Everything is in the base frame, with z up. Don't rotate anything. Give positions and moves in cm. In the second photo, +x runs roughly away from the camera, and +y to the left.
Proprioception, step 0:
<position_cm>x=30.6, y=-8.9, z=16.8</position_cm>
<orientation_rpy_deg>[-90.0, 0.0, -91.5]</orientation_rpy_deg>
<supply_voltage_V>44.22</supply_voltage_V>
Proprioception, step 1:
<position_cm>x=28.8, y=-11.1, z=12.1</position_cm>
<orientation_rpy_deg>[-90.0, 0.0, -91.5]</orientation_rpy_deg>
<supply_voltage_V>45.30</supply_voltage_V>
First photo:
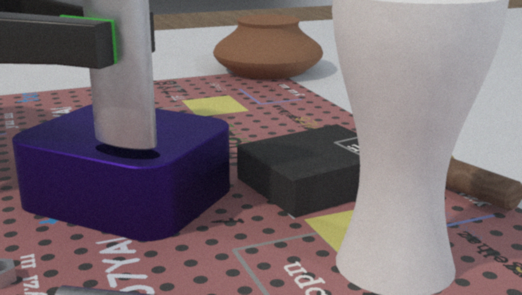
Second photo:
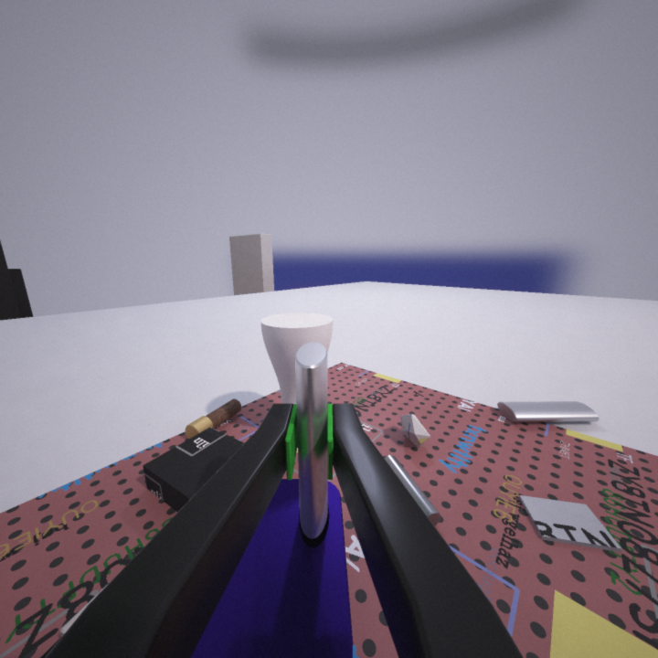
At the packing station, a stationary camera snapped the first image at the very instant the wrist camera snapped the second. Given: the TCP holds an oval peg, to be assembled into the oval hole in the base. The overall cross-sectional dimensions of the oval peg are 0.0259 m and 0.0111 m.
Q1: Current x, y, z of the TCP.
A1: x=28.8, y=-11.1, z=12.1

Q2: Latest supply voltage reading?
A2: 45.30 V

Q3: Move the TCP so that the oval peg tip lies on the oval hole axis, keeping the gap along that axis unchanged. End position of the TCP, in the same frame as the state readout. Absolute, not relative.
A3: x=28.8, y=-11.1, z=12.1

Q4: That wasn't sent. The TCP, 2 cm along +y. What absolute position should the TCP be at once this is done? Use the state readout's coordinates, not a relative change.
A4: x=28.8, y=-9.1, z=12.1
